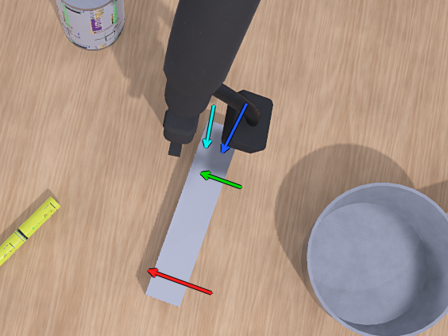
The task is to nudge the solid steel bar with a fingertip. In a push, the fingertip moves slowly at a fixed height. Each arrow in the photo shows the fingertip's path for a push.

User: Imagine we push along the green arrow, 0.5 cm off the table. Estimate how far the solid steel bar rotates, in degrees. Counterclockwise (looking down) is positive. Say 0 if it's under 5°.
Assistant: 18
